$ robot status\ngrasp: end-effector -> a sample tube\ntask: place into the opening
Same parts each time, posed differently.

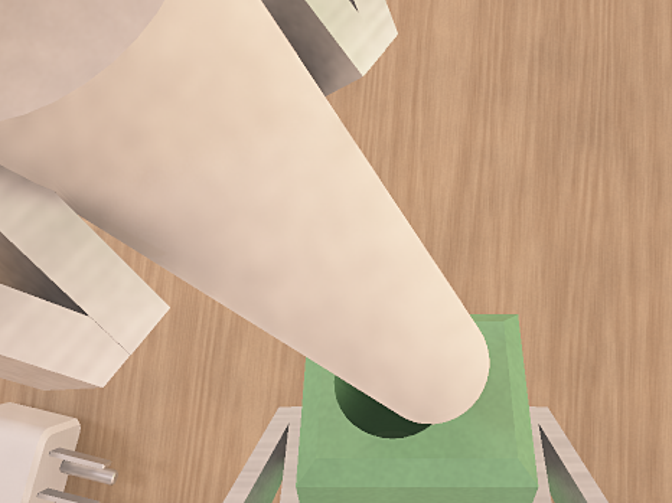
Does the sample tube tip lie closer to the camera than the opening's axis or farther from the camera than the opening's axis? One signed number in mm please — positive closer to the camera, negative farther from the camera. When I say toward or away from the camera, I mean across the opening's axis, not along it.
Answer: +2.3

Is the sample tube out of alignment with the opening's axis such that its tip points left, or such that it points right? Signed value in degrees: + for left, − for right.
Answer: -14.0

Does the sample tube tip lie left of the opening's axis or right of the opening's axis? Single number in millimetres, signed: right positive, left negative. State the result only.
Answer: +4.6

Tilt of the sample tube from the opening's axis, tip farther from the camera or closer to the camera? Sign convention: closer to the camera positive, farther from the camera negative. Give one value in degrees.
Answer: -15.9
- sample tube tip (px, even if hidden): (432, 364)
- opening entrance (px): (392, 381)
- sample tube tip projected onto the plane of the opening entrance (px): (429, 401)
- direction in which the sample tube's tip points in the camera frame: [0.26, 0.44, 0.86]

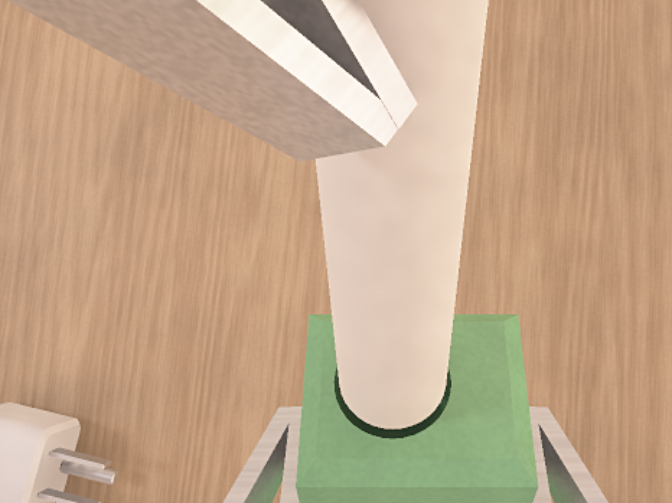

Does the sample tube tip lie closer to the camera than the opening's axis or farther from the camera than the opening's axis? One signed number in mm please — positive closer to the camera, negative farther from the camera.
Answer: 0.0

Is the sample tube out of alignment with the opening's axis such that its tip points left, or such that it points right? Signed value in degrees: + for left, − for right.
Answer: 0.0

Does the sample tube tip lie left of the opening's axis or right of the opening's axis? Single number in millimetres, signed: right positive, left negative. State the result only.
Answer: 0.0

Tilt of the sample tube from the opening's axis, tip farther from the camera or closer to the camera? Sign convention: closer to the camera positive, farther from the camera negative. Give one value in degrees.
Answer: 0.0
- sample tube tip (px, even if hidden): (392, 380)
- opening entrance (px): (392, 381)
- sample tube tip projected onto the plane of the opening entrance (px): (392, 381)
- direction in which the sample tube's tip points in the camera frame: [0.00, 0.67, 0.74]

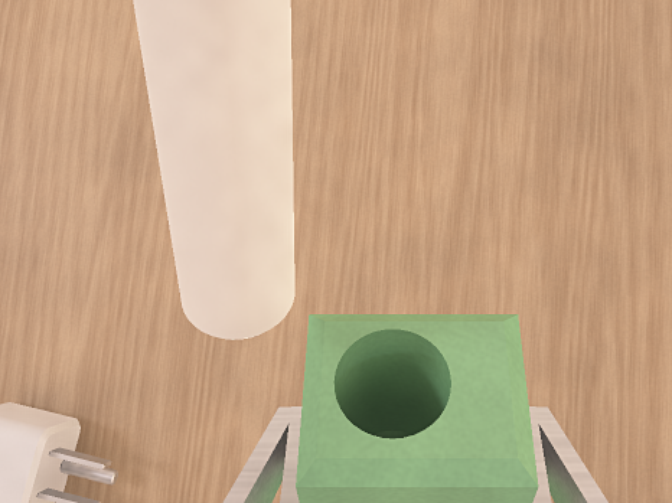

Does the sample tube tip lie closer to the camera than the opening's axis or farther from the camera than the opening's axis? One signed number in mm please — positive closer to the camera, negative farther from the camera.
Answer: -8.4

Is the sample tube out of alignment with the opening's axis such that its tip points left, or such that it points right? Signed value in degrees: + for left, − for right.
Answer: +5.2

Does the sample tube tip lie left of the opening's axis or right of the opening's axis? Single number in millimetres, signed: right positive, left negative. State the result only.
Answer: -16.6

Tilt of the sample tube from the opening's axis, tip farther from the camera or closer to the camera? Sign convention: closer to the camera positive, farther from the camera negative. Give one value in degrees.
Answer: +6.2
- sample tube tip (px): (239, 298)
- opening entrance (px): (392, 381)
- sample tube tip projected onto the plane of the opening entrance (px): (250, 342)
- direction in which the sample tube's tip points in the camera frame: [-0.07, 0.75, 0.65]
